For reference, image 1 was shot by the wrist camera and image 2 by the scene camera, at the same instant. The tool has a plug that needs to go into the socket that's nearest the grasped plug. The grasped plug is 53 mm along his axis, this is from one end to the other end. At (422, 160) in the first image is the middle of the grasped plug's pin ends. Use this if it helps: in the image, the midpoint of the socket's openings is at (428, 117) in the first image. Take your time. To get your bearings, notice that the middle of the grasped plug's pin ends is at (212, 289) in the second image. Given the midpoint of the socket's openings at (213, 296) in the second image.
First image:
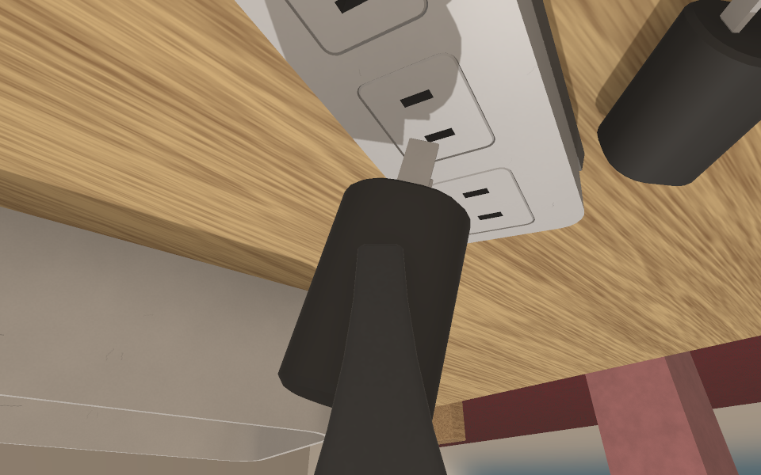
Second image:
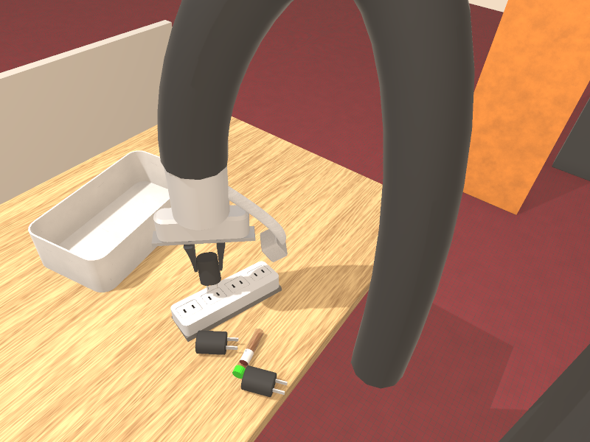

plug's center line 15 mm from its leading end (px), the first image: (406, 217)
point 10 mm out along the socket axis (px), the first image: (425, 149)
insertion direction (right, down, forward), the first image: [0.13, -0.86, 0.50]
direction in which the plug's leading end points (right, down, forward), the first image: [0.26, -0.86, 0.44]
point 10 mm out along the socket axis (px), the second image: (213, 291)
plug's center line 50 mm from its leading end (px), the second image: (206, 259)
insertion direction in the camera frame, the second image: [0.01, 0.80, 0.59]
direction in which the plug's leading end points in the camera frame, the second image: [0.07, 0.87, 0.48]
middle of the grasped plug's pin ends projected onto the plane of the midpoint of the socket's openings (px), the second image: (213, 295)
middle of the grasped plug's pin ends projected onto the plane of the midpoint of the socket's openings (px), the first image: (426, 118)
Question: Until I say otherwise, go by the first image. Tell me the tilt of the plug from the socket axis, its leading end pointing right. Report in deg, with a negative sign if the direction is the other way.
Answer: 8
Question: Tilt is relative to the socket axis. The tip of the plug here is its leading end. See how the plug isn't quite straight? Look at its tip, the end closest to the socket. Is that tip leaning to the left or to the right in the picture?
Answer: Right
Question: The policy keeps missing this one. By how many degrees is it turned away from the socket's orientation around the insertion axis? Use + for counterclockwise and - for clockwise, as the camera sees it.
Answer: -31°
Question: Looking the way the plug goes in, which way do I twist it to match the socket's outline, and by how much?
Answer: Counterclockwise, 31°
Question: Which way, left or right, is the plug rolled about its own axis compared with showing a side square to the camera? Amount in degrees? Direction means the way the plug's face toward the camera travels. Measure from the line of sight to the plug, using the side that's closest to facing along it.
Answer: left, 5 deg
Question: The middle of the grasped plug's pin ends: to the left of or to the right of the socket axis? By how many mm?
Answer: left, 0.5 mm
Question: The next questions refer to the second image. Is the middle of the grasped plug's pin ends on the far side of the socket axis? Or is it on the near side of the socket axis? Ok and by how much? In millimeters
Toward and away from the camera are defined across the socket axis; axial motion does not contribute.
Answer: far side, 0.5 mm
